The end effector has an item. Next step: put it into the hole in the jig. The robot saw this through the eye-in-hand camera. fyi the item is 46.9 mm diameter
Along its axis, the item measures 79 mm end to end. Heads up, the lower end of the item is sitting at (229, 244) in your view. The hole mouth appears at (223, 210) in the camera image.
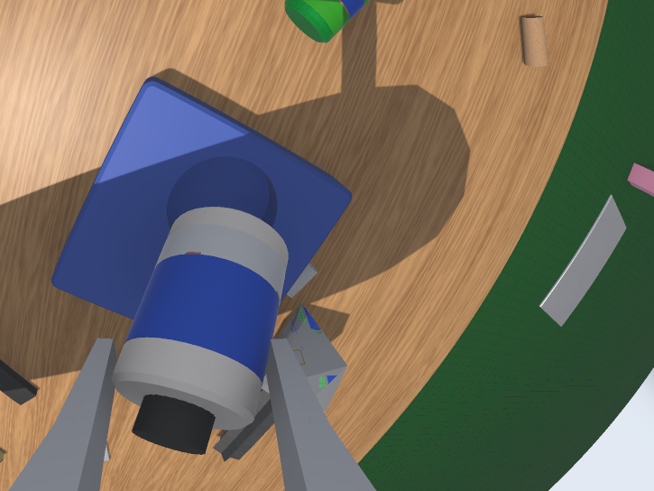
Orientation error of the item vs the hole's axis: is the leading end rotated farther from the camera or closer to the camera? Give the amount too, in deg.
Closer, 19°
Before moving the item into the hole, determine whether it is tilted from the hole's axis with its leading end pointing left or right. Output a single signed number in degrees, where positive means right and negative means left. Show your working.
Leading end at (229, 244)
50 mm back along its center line: (194, 362)
If it were straight, that would be at (256, 323)
The difference has a component of 76.2 px left
At about 3.23 px/mm, that's 76.2 / 3.23 = 23.6 mm
Its back end leans asin(23.6 / 50) = 28° that way, so its leading end points right
Final answer: 28
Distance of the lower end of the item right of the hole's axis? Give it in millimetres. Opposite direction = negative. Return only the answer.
-2.2
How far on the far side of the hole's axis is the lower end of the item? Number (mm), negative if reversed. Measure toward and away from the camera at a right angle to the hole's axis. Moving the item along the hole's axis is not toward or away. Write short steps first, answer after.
Leading end at (229, 244), hole at (223, 210)
Gap along the axis ≈ 19.5 mm
Pushed straight in, it lands at (222, 223)
Its miss has a component of 12.0 px farther from the camera
Scale that way ≈ 2.11 px/mm
Offset = 12.0 / 2.11 = 5.7 mm
Final answer: 5.7
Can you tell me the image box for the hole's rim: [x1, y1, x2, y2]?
[167, 156, 277, 259]
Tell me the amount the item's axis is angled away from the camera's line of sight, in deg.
54°
